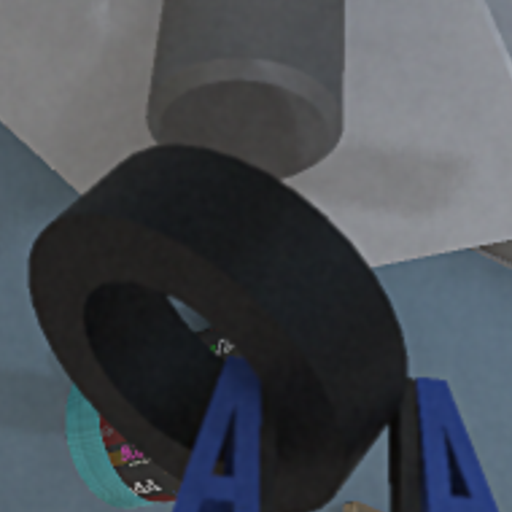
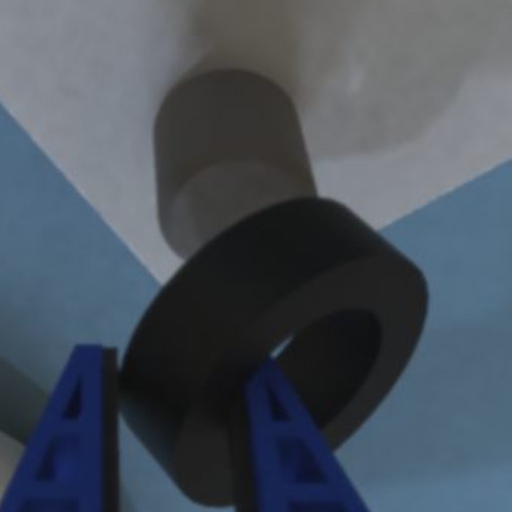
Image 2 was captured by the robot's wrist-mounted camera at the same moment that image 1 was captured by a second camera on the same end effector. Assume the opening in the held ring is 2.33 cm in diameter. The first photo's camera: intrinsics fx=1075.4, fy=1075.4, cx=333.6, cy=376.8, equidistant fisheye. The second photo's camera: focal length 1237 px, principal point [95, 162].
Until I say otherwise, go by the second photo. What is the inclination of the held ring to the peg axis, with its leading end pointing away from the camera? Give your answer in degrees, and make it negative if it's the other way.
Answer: -14
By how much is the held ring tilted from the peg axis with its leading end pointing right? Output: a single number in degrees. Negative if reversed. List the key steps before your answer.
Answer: Leading end at [244, 323]
10 mm back along its center line: [296, 376]
If it were straight, that would be at [252, 379]
The difference has a component of 44.6 px right
At about 8.59 px/mm, that's 44.6 / 8.59 = 5.2 mm
Its tail end leans asin(5.2 / 10) = 31° that way, so its leading end points left
Answer: -31
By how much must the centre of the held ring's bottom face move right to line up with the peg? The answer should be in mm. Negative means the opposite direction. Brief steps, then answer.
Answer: Leading end at [244, 323], peg at [239, 218]
Gap along the axis ≈ 21.6 mm
Pushed straight on, it lands at [229, 221]
Its miss has a component of 9.9 px left
Scale that way ≈ 7.3 px/mm
Offset = 9.9 / 7.3 = 1.4 mm
Answer: 1.4
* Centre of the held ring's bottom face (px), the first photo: [245, 302]
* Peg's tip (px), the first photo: [243, 134]
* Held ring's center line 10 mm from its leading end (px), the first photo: [187, 365]
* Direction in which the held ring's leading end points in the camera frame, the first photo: [0.52, -0.65, 0.55]
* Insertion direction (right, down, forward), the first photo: [0.01, -0.91, 0.42]
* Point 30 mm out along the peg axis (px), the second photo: [262, 366]
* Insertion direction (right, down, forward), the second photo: [0.01, -0.54, 0.84]
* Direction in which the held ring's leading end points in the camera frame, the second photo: [-0.54, -0.54, 0.64]
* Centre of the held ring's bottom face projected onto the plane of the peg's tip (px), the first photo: [255, 134]
